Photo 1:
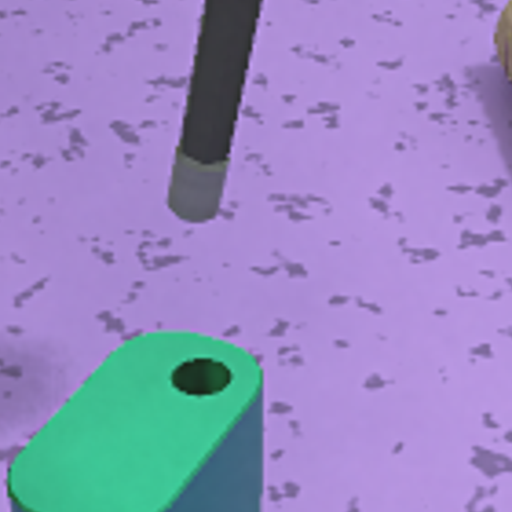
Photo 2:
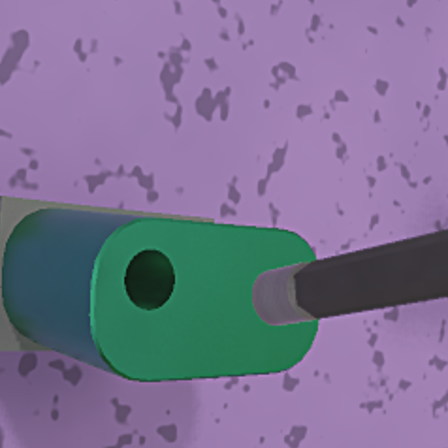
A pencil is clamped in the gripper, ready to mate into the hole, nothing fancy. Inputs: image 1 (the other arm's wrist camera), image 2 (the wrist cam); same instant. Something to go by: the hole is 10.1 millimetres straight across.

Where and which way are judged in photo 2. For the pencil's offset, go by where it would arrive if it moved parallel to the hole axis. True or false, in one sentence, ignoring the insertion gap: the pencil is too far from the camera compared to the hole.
True, it is too far from the camera.
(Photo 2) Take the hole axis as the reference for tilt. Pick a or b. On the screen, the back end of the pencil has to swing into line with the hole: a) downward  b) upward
a
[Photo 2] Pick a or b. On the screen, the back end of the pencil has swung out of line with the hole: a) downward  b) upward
b
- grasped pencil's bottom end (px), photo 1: (191, 210)
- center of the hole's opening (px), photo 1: (201, 376)
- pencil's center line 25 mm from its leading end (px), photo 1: (225, 39)
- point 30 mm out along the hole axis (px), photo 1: (195, 203)
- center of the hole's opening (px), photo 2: (150, 279)
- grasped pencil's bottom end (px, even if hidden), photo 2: (269, 298)
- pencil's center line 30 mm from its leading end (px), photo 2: (428, 266)
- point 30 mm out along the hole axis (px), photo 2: (263, 300)
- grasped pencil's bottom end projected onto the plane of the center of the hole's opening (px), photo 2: (157, 278)
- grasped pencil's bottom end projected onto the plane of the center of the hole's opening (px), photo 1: (198, 382)
